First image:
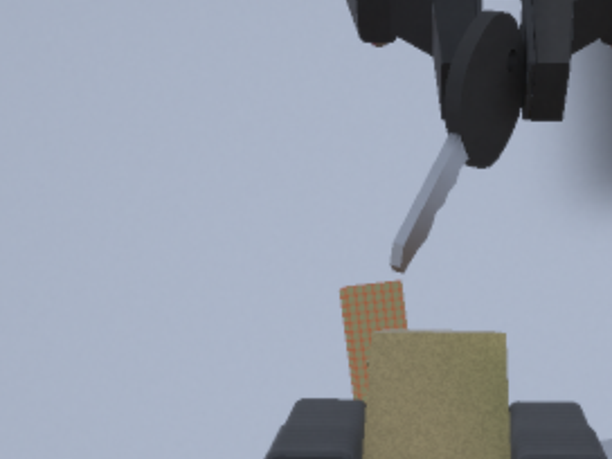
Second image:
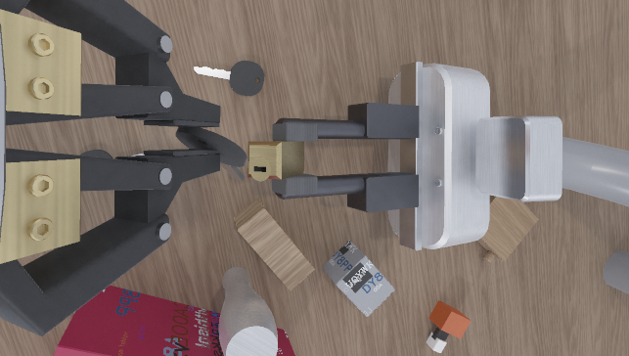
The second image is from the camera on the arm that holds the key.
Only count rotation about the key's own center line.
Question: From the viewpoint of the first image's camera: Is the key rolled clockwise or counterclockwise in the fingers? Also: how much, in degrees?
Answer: Counterclockwise, 17 deg
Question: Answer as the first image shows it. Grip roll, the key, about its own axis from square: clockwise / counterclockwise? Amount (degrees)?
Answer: Counterclockwise, 17 deg
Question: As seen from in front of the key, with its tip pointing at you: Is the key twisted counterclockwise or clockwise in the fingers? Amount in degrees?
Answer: Counterclockwise, 17 deg
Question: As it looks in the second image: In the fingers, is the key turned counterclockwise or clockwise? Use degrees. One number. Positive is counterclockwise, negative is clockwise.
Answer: -17
